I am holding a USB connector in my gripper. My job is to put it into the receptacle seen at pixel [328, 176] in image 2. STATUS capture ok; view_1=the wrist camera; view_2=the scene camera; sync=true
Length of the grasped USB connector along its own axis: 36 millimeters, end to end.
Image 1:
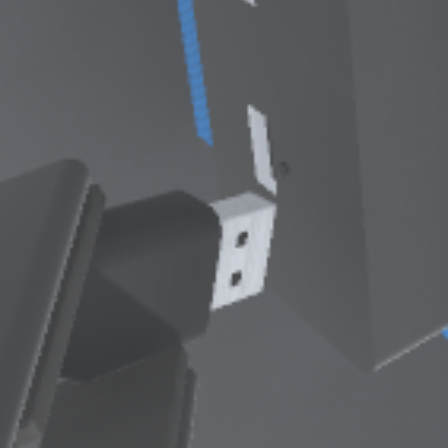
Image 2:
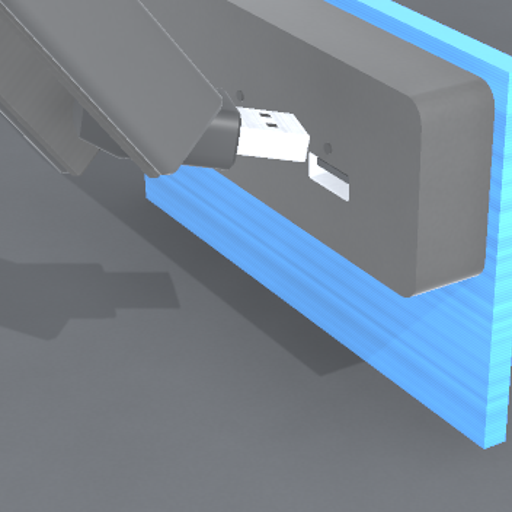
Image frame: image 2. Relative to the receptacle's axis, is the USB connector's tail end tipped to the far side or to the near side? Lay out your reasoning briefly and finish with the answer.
If it were straight, the USB connector would be seen about 60° from end-on
It's seen about 74° from end-on
Its tail end leans 74 - 60 = 14° to the far side, so its tip points to the near side
Answer: Far side

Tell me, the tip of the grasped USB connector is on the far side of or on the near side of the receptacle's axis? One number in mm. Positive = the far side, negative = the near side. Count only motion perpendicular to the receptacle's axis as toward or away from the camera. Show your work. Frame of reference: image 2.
Image 2: tip at (299, 137), receptacle at (328, 176)
Image 1: tip at (257, 241), receptacle at (262, 150)
Let g be the gap along the axis, d the offset away from image 2's camera, and s the offset downward in image 2
s ≈ -7.4 mm
In image 2 it looks 3.0 mm out along the axis: 0.86 g + 0.51 d + 0.01 s = 3.0
In image 1 it looks 9.8 mm across the axis (down is positive): -0.98 d - 0.22 s = 9.8
Solving: g = 8.5 mm, d = -8.3 mm
Answer: -8.3

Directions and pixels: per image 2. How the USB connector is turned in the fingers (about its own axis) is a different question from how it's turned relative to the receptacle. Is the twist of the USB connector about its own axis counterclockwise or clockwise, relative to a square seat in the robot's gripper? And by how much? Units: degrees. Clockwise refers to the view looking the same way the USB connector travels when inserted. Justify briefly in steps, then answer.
Across its tip, its midline runs from (297, 150) to (302, 124)
Square in the fingers, that would run from (298, 151) to (300, 123)
So it's rolled about 21° clockwise
Answer: 21° clockwise

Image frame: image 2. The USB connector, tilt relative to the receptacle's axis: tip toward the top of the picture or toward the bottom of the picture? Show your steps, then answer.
Tip at (299, 137)
30 mm back along its center line: (117, 115)
If it were straight, that would be at (136, 178)
The difference has a component of 67.6 px toward the top of the picture
At about 6.54 px/mm, that's 67.6 / 6.54 = 10.3 mm
Its tail end leans asin(10.3 / 30) = 20° that way, so its tip points toward the bottom of the picture
Answer: Down

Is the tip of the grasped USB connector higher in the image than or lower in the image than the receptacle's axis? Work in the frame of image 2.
Higher

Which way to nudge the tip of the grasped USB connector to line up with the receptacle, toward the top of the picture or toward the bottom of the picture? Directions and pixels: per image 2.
Down

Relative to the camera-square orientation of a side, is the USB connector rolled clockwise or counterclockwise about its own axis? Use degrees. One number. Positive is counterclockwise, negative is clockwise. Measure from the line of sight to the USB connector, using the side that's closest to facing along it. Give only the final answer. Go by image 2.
-16

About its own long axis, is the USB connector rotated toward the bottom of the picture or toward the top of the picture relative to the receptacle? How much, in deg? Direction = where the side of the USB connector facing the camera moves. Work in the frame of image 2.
2° up
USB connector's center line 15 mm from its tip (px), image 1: (170, 270)
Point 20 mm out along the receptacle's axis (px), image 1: (129, 214)
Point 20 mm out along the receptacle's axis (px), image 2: (228, 203)
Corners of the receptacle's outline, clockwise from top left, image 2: (309, 151), (349, 176), (348, 202), (309, 177)
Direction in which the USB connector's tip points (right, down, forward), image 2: [0.95, 0.06, 0.31]
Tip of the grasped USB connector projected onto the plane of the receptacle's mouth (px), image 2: (342, 126)
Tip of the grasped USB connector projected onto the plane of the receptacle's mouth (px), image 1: (312, 213)
